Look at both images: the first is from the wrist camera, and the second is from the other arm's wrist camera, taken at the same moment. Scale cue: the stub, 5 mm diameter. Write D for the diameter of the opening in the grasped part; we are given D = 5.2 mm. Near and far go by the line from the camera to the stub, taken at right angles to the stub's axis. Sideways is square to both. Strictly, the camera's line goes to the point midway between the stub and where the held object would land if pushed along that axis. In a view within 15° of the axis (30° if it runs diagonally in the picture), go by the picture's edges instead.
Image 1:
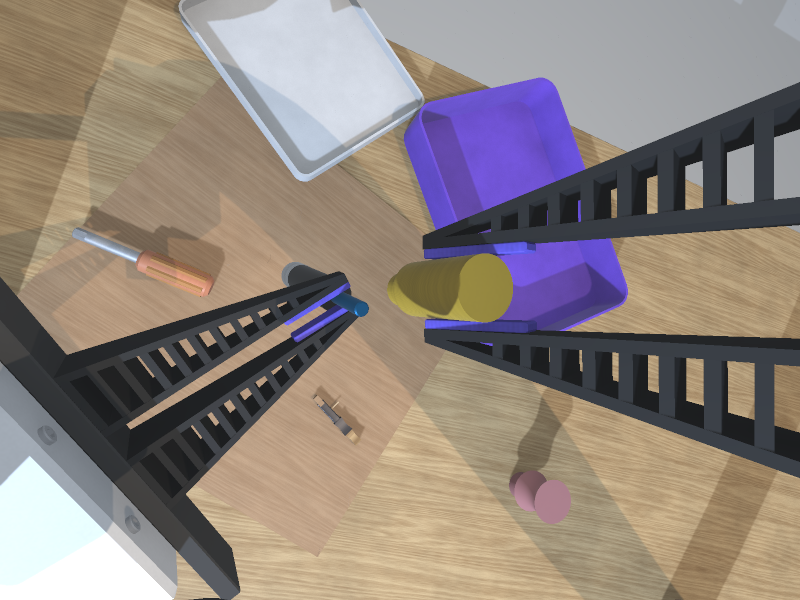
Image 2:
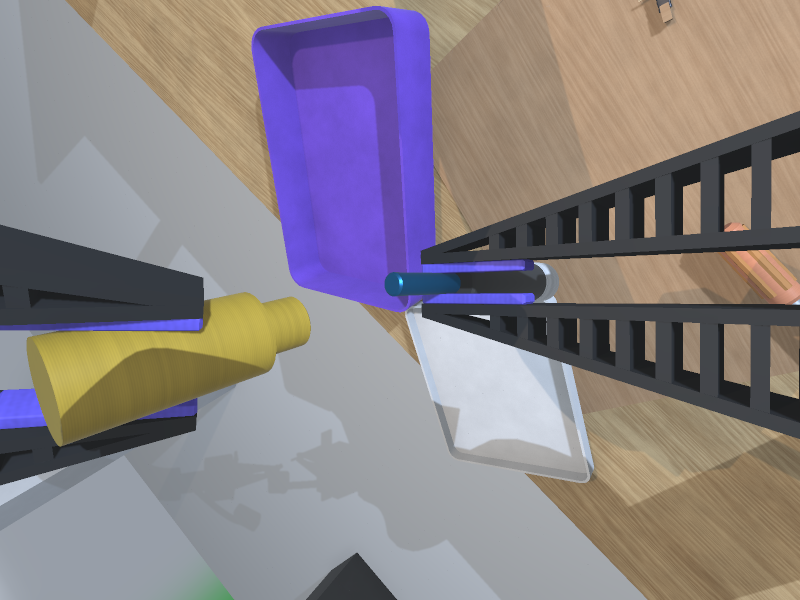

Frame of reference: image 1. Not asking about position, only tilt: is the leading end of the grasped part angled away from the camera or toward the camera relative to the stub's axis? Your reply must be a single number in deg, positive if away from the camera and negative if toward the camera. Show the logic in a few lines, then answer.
Leading end at x=401, y=289
30 mm back along its center line: x=462, y=288
If it were straight, that would be at x=464, y=311
The difference has a component of 9.8 px toward the camera
At about 3.52 px/mm, that's 9.8 / 3.52 = 2.8 mm
Its rear end leans asin(2.8 / 30) = 5° that way, so its leading end points away from the camera
=> 5

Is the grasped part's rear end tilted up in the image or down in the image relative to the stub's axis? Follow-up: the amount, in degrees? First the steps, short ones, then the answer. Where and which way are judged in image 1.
Leading end at x=401, y=289
30 mm back along its center line: x=462, y=288
If it were straight, that would be at x=464, y=311
The difference has a component of 20.5 px up in the image
At about 4.42 px/mm, that's 20.5 / 4.42 = 4.6 mm
Its rear end leans asin(4.6 / 30) = 9° that way, so its leading end points down in the image
=> up, 9 degrees
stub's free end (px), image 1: x=362, y=309
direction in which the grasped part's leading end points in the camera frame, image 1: [-0.46, -0.01, 0.89]
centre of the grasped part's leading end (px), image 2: x=296, y=320
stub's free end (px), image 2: x=391, y=284
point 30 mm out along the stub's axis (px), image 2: x=266, y=286
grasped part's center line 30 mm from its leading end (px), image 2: x=117, y=371
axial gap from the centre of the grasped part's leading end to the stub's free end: 18.4 mm
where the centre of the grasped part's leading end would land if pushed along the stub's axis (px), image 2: x=365, y=314
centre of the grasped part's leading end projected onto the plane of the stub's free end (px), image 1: x=373, y=279
